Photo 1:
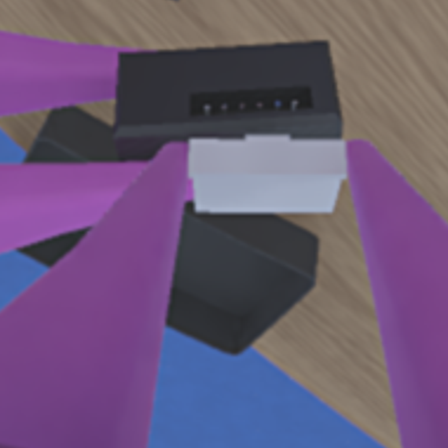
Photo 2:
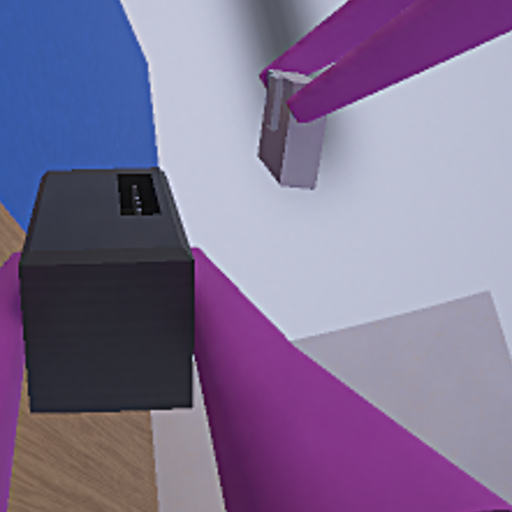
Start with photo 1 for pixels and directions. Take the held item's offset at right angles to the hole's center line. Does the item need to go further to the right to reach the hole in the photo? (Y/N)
N

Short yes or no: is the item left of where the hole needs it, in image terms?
No

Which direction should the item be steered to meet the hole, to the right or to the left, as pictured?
It should be steered to the left.

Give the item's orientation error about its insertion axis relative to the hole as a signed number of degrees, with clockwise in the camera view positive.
4°

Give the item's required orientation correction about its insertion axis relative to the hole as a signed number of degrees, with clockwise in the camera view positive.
-4°

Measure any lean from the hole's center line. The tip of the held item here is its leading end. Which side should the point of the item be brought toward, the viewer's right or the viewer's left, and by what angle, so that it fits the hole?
The viewer's right, 3°

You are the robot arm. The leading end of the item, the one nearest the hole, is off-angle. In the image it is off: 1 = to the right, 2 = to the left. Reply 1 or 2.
2

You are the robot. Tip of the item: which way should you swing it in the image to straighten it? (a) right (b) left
a

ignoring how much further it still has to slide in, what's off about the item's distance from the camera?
it's too close

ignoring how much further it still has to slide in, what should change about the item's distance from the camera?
make it farther

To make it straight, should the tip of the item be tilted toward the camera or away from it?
The tip should be tilted 8° toward the camera.
